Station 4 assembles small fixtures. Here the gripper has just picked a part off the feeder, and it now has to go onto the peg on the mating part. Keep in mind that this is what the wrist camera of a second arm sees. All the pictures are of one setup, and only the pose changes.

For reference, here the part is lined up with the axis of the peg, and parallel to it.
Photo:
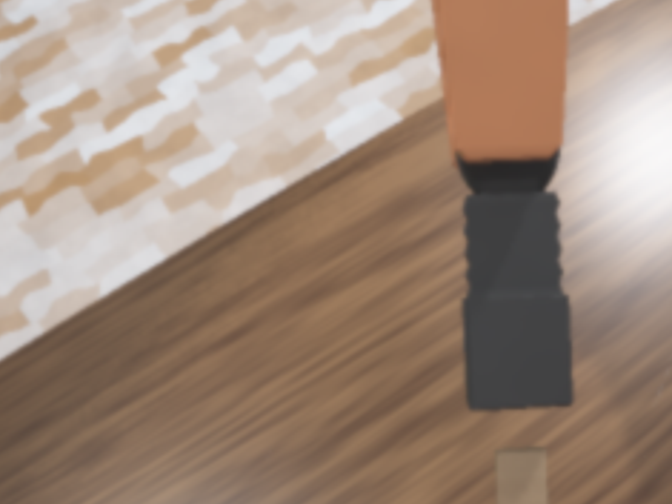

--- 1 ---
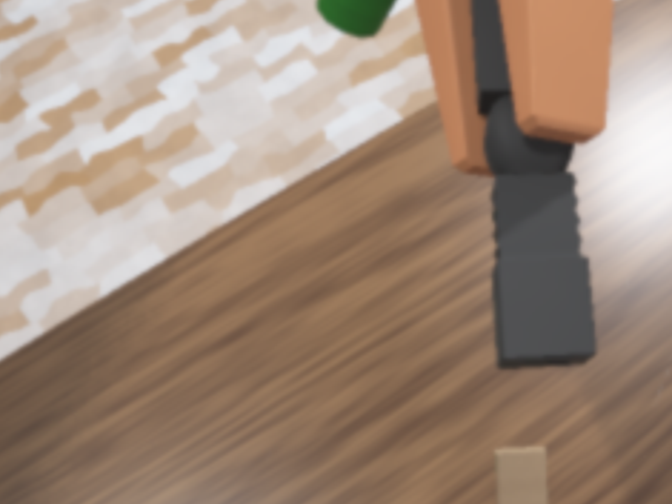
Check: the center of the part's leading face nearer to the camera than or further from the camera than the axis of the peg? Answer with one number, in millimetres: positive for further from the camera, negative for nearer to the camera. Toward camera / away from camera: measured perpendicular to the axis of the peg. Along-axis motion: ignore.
8.4

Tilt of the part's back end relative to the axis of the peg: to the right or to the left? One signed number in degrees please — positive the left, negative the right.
2

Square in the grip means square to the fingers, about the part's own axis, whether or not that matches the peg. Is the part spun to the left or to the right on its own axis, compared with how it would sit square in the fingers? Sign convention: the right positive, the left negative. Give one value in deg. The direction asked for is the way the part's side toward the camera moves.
-28

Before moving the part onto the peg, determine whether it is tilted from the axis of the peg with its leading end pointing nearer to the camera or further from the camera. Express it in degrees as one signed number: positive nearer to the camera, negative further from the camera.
14

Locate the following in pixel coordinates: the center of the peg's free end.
(520, 449)

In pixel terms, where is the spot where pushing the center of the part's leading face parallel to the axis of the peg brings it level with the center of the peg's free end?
(548, 433)

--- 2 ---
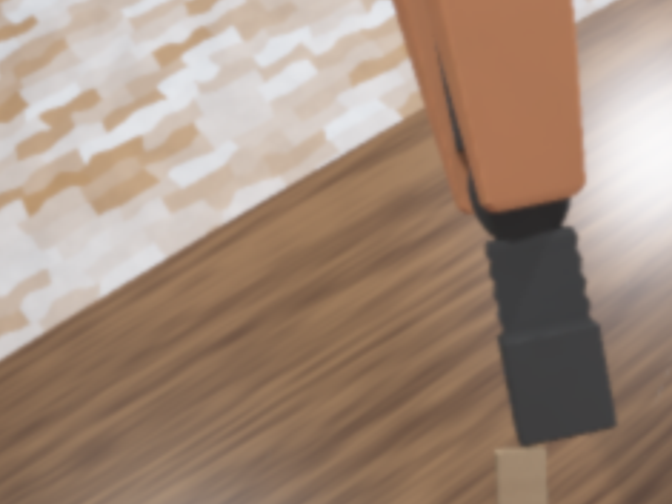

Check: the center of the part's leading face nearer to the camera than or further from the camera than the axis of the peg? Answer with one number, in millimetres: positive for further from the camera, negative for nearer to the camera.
4.4

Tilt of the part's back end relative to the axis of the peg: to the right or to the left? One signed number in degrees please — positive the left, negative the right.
8

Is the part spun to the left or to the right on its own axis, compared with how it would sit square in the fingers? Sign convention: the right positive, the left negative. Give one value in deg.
-10

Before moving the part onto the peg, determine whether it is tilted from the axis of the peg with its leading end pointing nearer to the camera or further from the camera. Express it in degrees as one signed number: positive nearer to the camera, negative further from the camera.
-5

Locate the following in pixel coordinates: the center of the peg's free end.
(520, 449)

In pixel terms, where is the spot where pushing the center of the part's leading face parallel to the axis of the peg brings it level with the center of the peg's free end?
(565, 440)

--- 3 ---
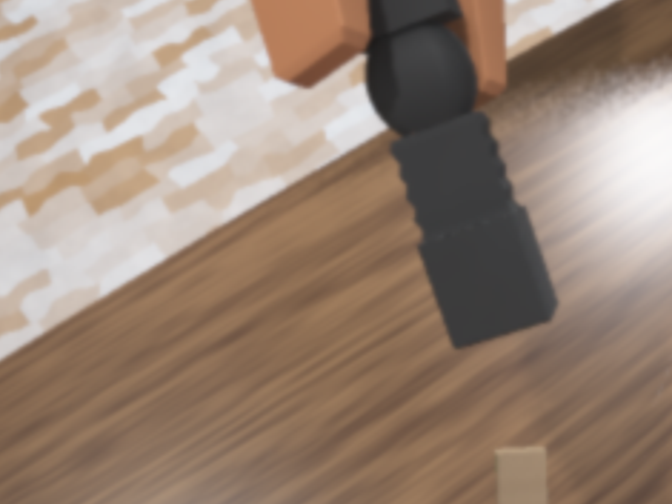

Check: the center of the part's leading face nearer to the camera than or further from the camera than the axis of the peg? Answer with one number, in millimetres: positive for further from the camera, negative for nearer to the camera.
-1.0

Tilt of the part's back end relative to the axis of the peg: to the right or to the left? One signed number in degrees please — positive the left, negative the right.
17

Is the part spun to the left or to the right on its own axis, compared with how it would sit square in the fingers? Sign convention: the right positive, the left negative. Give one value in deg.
27

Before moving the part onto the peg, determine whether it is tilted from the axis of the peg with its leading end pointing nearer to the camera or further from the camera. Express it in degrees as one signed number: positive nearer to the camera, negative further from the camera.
-6

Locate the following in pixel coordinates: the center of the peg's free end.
(520, 449)

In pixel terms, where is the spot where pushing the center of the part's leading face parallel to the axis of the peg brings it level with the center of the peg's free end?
(513, 452)

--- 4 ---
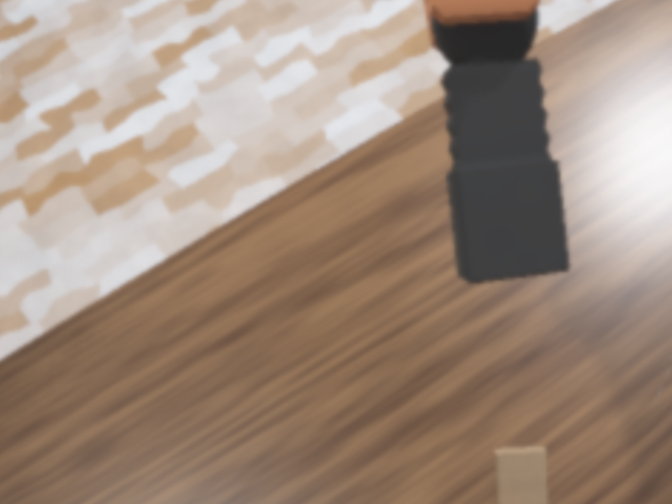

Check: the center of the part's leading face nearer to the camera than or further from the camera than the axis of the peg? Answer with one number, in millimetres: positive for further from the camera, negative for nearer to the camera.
0.0

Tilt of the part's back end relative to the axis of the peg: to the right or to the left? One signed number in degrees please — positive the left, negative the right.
4

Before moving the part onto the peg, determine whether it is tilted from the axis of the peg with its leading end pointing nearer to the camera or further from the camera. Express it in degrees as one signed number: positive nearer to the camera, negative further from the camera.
-6

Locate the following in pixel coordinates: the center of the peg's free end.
(520, 449)

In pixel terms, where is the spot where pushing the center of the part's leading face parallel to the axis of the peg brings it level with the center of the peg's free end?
(519, 450)

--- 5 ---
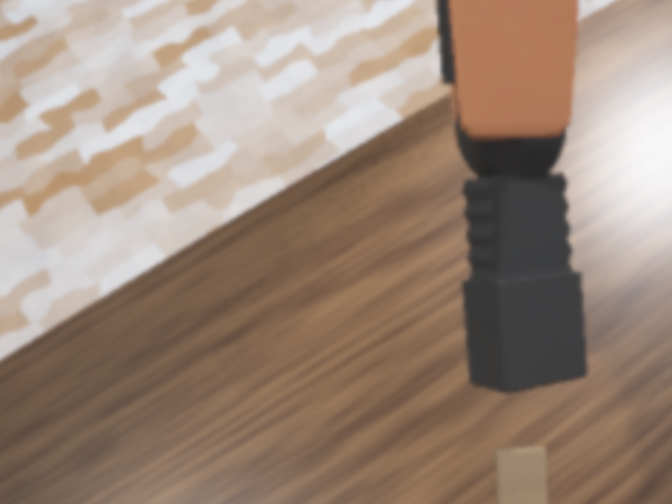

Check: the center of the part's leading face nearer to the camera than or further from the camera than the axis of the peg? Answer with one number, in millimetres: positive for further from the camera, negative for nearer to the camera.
2.3

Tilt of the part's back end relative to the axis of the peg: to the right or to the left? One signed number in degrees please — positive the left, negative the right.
2

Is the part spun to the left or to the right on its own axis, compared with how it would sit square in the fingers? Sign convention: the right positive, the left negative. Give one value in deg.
28

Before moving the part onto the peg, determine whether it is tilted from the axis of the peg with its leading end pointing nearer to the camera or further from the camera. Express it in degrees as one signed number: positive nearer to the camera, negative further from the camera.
-4

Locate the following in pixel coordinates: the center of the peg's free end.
(520, 449)

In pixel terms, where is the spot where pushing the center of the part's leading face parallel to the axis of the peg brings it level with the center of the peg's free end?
(530, 445)

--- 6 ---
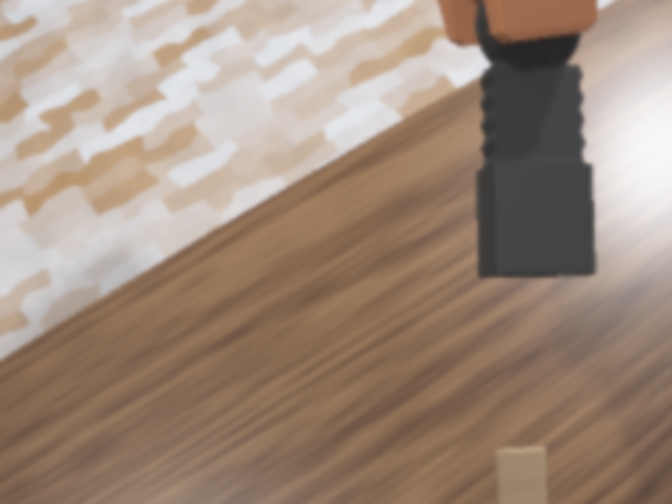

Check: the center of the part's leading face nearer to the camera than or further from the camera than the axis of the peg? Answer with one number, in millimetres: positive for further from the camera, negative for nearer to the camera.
-1.2

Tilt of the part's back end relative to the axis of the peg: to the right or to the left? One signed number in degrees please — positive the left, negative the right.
-1

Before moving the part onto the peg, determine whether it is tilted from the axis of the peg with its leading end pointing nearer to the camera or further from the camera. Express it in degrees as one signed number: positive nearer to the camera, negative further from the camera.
2

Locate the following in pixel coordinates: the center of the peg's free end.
(520, 449)

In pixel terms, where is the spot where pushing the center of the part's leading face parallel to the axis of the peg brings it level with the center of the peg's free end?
(542, 451)

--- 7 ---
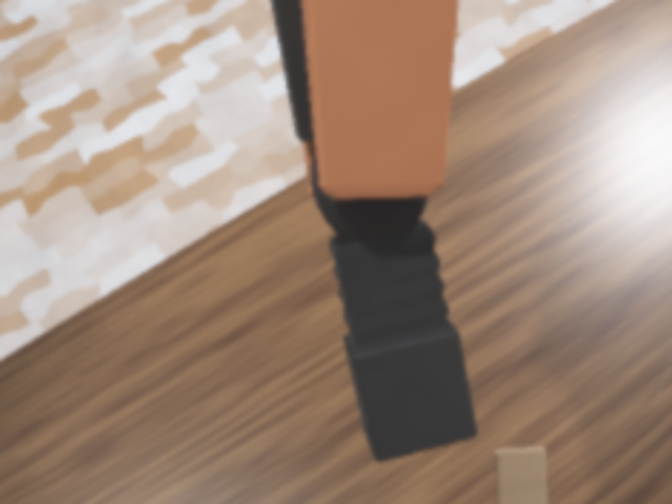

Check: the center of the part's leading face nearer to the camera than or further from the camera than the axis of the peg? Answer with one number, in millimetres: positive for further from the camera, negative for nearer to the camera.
-2.2

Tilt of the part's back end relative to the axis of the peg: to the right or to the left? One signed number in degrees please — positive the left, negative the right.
7

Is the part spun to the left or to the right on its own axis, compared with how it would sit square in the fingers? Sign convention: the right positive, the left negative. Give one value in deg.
-1

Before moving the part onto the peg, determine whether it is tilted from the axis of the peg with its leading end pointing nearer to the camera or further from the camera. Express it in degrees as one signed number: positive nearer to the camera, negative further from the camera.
-15

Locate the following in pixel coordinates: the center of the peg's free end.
(520, 449)

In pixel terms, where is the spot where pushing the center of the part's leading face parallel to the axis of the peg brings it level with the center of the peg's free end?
(421, 458)
